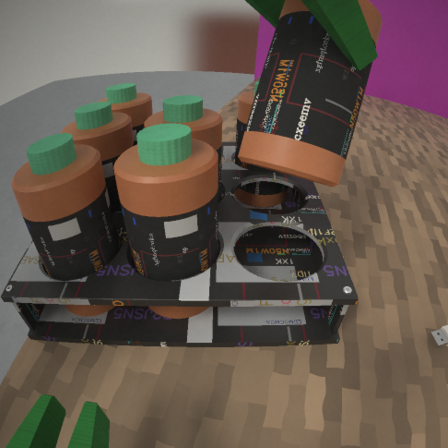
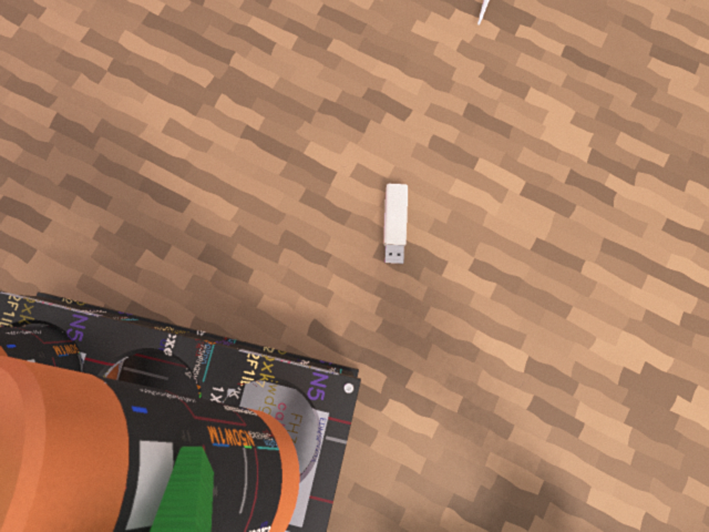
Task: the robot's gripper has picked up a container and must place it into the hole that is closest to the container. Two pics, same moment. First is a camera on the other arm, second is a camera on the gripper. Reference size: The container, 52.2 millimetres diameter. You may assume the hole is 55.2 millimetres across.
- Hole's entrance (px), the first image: x=279, y=246
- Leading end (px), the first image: x=287, y=173
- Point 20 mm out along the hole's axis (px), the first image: x=283, y=218
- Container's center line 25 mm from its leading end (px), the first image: x=300, y=126
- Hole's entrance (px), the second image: x=263, y=436
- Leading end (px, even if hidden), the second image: x=240, y=481
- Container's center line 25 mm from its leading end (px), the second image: x=196, y=484
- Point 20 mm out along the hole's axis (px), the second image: x=254, y=448
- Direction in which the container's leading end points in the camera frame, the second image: [0.34, 0.42, 0.84]
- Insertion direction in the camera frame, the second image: [-0.02, 0.13, 0.99]
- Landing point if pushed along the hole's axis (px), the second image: x=267, y=441
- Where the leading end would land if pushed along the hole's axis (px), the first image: x=276, y=248
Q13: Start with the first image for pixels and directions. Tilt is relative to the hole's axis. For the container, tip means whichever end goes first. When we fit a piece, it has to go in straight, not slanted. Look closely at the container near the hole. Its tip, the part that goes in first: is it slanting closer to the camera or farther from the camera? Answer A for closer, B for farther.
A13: A
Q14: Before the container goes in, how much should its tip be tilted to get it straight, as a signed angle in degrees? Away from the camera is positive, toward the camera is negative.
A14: +27°
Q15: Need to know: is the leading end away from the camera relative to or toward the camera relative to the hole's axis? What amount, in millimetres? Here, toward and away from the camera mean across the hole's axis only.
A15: 3 mm toward
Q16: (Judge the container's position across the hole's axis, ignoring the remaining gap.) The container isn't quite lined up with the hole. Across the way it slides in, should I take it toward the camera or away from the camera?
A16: away
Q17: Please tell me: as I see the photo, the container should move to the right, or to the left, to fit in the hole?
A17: To the right
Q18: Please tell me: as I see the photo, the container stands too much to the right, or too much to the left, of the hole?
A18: Too much to the left
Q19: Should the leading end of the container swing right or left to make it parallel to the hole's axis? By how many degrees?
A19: 7° right
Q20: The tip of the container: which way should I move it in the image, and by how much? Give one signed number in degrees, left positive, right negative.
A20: -7°
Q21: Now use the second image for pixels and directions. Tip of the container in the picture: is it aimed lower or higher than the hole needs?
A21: lower
